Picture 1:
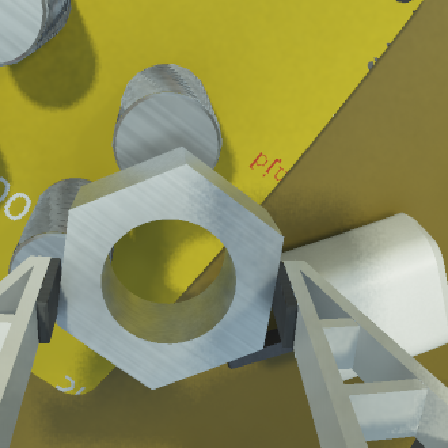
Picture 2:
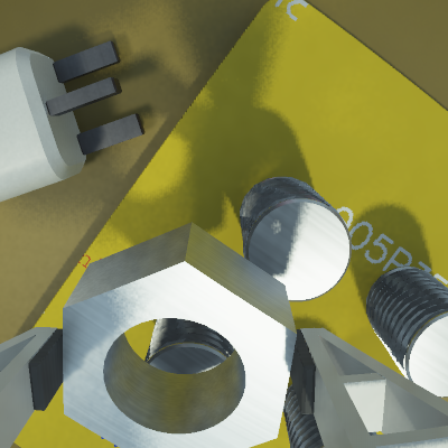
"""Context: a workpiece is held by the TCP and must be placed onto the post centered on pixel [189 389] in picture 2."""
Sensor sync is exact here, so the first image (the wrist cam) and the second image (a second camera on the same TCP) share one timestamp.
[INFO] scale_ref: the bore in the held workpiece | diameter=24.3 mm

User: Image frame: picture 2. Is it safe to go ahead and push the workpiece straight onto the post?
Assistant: No. Tilt the workpiece's back end 6° closer to the camera, pivoting on its leading end. Move the workpiece 3.6 mm right and 19.7 mm farther from the camera. Then guide it straight on.
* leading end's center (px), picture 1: (167, 250)
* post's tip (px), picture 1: (166, 145)
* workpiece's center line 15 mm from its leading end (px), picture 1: (168, 273)
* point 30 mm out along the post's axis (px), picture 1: (168, 191)
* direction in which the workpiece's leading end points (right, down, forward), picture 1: [0.00, -0.03, 1.00]
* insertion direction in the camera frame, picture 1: [0.00, -0.14, 0.99]
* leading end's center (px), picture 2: (182, 324)
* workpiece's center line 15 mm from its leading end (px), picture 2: (176, 363)
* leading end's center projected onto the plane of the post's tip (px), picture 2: (185, 308)
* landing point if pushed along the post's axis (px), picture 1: (166, 232)
